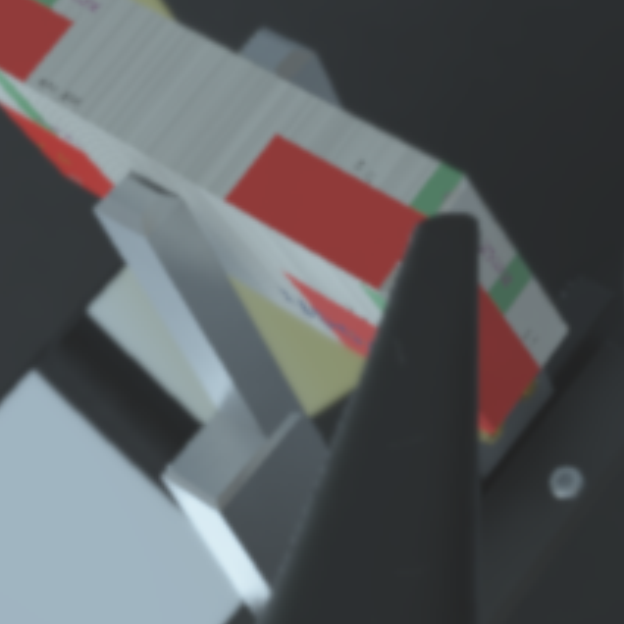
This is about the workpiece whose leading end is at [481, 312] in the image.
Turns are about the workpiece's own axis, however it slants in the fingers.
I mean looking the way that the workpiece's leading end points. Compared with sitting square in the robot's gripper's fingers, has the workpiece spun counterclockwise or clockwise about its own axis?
Clockwise

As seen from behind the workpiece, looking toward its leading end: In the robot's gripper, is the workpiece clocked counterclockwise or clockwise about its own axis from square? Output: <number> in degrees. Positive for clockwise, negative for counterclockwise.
+8

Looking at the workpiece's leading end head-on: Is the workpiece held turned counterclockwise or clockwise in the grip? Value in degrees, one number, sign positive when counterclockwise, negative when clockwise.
+8
